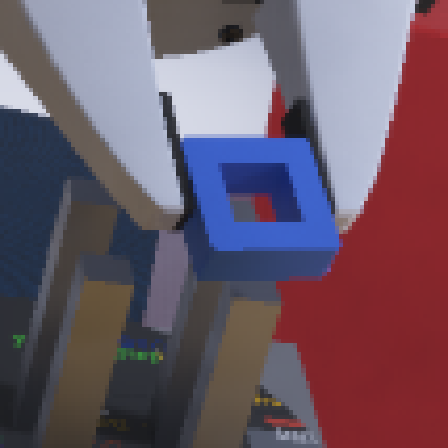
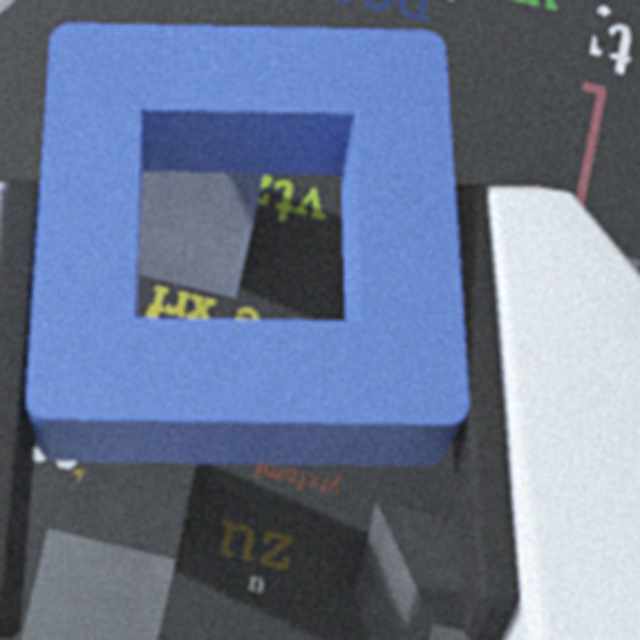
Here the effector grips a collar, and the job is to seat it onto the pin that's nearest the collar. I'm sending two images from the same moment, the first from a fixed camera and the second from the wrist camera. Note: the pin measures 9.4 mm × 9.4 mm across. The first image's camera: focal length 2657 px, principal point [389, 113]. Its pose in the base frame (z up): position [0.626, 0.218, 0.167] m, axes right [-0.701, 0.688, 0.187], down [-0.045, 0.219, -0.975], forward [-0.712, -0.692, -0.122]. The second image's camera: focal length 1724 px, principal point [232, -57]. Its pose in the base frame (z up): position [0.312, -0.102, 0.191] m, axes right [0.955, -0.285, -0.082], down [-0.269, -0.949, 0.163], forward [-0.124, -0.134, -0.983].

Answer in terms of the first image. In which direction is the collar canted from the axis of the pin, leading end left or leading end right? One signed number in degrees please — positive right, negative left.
-8

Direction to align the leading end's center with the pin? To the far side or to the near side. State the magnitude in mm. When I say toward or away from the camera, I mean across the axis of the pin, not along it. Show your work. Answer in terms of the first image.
Leading end at [244, 224], pin at [254, 288]
Gap along the axis ≈ 12.0 mm
Pushed straight on, it lands at [228, 278]
Its miss has a component of 2.2 px to the far side
Scale that way ≈ 2.63 px/mm
Offset = 2.2 / 2.63 = 0.8 mm
So: near side, 0.8 mm

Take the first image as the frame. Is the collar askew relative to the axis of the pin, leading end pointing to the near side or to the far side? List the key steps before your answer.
If it were straight, the collar would be seen about 62° from end-on
It's seen about 42° from end-on
Its back end leans 62 - 42 = 20° to the near side, so its leading end points to the far side
So: far side

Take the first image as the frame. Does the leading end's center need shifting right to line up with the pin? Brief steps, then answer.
Leading end at [244, 224], pin at [254, 288]
Gap along the axis ≈ 12.0 mm
Pushed straight on, it lands at [228, 278]
Its miss has a component of 27.0 px left
Scale that way ≈ 5.33 px/mm
Offset = 27.0 / 5.33 = 5.1 mm
So: yes

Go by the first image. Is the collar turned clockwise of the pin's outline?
No.
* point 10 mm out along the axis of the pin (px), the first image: [267, 243]
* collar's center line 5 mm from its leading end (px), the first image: [252, 208]
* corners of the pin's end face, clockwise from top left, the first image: [226, 271], [274, 278], [282, 304], [233, 298]
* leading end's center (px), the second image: [242, 268]
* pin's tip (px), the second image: [188, 219]
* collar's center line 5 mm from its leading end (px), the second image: [245, 240]
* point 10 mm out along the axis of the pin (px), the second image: [183, 219]
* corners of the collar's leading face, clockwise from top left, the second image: [59, 89], [424, 96], [446, 467], [36, 462]
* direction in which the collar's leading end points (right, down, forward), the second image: [-0.03, 0.51, 0.86]
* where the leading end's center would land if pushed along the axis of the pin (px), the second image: [242, 263]

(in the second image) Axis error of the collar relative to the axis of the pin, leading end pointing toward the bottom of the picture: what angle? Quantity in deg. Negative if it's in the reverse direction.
22
